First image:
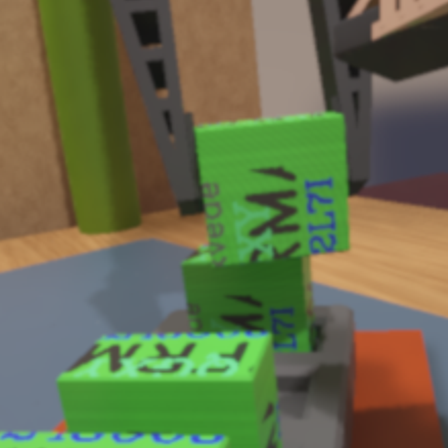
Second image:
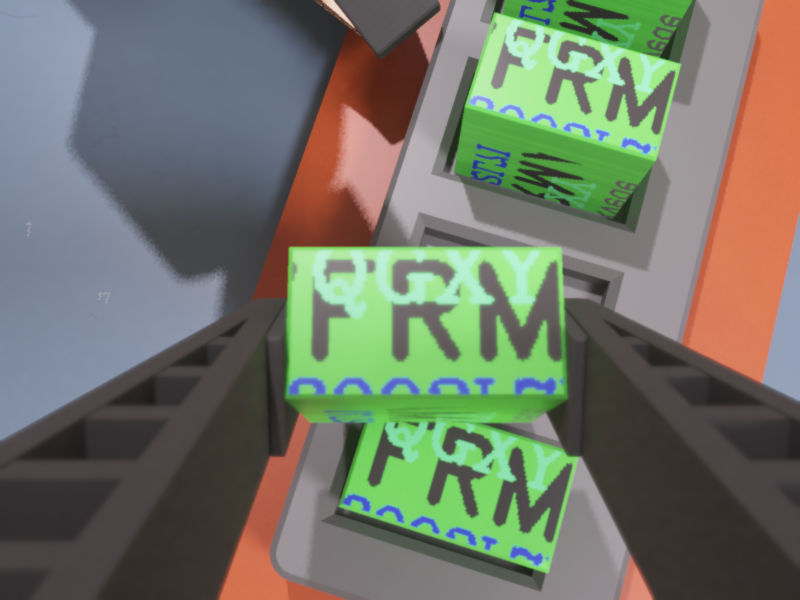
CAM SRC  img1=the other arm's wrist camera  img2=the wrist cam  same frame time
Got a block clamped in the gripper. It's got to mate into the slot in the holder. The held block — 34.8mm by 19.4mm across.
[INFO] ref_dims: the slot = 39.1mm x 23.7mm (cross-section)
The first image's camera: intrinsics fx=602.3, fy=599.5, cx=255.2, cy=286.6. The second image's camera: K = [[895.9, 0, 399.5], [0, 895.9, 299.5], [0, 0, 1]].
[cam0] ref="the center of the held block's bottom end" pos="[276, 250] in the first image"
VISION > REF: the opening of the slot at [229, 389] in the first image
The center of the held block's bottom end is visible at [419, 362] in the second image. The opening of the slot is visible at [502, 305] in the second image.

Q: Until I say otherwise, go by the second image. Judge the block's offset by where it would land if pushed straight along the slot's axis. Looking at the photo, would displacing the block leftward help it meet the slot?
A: No

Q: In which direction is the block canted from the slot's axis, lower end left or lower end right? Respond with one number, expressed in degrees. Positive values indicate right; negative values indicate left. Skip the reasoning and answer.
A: 0

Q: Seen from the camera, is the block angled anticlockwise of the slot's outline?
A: Yes

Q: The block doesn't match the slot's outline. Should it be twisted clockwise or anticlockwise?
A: clockwise

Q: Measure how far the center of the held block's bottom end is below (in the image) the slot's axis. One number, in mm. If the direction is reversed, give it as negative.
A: +16.1

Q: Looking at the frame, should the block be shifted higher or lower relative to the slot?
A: Higher

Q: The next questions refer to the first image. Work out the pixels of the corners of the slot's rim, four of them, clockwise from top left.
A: [170, 369], [311, 368], [301, 414], [139, 413]

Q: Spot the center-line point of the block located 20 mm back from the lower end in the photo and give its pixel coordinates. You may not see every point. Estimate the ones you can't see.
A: [269, 175]

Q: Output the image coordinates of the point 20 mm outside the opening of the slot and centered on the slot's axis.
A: [220, 316]

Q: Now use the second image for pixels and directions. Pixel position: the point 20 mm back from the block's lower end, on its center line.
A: [423, 340]

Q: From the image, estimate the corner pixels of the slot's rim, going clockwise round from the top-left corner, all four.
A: [425, 223], [612, 278], [582, 391], [390, 333]

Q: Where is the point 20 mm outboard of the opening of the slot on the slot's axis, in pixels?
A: [514, 281]

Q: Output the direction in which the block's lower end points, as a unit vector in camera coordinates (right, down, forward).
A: [0.00, 0.22, 0.97]

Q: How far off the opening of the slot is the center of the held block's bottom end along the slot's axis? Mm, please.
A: 30.3 mm

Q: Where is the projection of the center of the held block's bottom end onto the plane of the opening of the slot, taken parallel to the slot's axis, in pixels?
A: [416, 386]

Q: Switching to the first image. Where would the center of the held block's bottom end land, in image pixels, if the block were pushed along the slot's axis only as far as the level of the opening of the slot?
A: [285, 355]

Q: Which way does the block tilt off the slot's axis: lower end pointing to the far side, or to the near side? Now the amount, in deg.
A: 0 degrees
